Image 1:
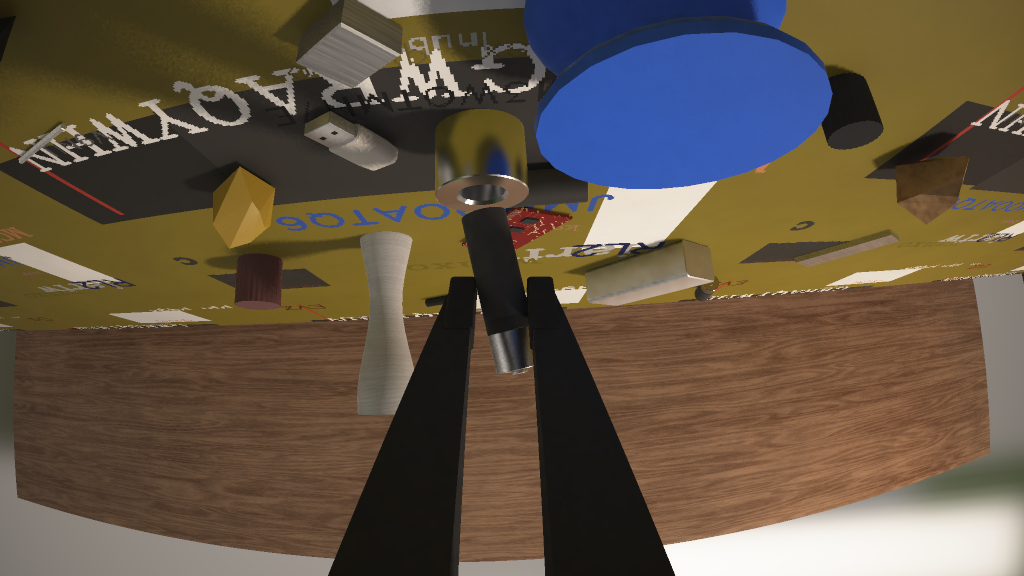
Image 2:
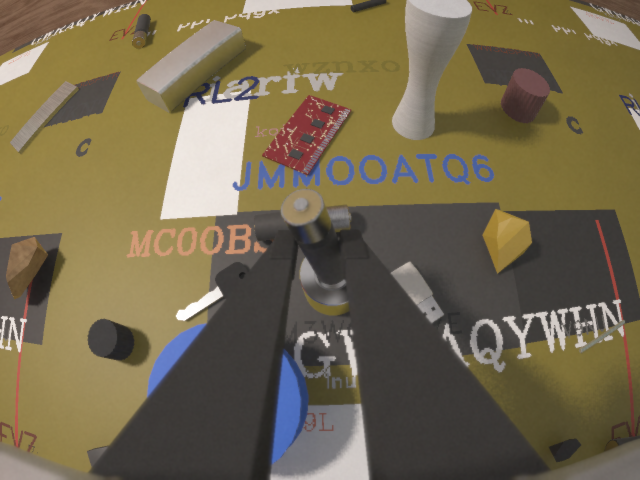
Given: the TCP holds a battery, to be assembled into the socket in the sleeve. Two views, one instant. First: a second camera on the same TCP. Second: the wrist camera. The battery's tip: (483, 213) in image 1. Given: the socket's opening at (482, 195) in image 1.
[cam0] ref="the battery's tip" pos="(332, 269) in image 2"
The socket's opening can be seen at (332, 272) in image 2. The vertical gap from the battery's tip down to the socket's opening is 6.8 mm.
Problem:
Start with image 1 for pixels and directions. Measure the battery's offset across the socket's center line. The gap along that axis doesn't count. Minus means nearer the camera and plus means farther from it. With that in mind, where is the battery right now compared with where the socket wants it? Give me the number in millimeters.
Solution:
-1 mm

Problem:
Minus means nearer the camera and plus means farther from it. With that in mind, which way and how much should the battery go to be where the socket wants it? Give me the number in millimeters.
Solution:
+1 mm

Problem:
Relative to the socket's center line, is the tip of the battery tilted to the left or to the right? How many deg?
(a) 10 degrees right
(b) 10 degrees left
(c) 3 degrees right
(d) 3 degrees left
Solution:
b

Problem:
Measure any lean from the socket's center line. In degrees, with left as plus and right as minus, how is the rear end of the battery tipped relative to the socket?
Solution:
-10°

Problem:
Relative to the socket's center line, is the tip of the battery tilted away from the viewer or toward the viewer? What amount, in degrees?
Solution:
Toward, 6 degrees

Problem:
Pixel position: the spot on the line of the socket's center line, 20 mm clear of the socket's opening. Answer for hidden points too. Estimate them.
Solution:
(484, 254)

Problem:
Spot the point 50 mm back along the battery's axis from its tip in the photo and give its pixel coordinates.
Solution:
(519, 369)

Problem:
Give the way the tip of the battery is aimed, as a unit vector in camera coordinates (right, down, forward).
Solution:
[-0.23, -0.97, 0.11]

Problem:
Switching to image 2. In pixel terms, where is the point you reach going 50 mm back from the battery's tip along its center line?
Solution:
(301, 206)

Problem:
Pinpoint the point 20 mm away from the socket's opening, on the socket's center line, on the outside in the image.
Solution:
(331, 257)

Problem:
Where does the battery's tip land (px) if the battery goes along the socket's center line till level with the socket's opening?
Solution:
(332, 274)

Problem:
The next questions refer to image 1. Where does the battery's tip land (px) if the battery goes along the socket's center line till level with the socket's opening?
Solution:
(482, 194)

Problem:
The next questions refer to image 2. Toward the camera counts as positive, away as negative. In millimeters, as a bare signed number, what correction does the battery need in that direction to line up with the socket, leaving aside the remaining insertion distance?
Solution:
-1

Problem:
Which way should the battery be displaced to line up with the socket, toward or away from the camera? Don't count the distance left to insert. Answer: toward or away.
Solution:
away
